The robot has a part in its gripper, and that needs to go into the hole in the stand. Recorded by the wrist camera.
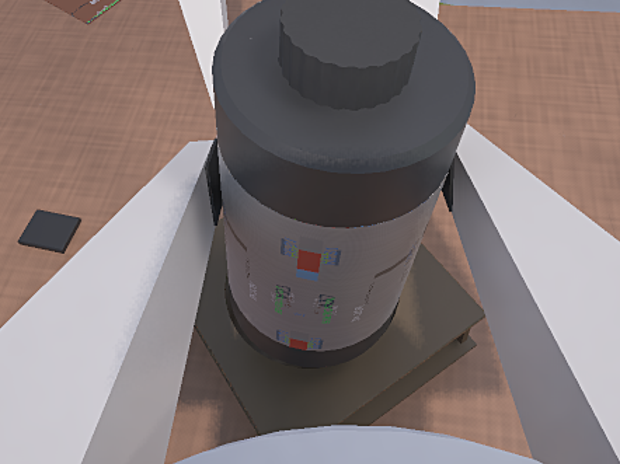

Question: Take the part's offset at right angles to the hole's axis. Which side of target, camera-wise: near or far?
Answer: Near.
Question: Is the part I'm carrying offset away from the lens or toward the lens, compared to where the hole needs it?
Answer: It's offset toward the lens.
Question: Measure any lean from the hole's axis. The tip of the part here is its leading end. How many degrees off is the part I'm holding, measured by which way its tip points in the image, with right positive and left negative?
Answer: -7.4°
